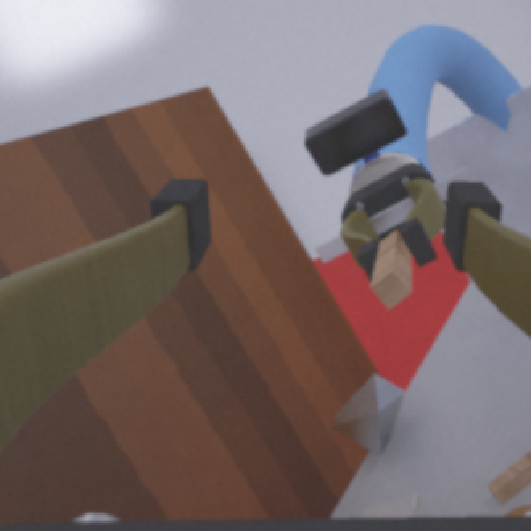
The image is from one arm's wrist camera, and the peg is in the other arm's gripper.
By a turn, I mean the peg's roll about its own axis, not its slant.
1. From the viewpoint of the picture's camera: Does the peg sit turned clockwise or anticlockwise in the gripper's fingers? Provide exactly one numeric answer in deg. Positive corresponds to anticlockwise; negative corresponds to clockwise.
11

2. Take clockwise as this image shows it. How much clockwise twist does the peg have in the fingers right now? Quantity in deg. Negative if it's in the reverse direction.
-11

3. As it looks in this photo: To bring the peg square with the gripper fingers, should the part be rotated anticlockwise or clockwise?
Clockwise
